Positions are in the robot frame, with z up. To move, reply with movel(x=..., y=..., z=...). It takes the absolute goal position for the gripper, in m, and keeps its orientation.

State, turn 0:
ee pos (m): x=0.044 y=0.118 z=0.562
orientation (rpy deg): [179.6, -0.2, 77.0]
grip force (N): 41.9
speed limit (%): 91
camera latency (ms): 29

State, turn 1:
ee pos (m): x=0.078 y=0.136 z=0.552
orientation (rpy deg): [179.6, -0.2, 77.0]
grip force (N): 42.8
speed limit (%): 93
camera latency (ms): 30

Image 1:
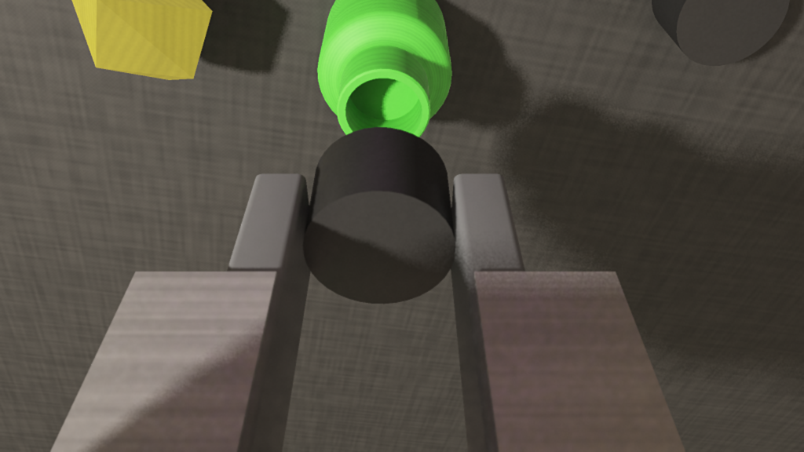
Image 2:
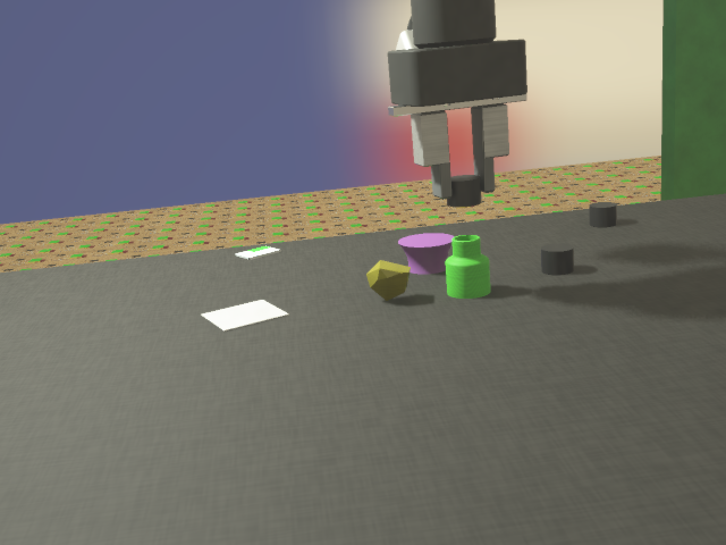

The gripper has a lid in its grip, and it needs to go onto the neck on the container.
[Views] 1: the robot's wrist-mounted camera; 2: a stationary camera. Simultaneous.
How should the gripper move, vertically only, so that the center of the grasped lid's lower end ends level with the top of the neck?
movel(x=0.078, y=0.136, z=0.528)
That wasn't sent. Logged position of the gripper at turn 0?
x=0.044 y=0.118 z=0.562
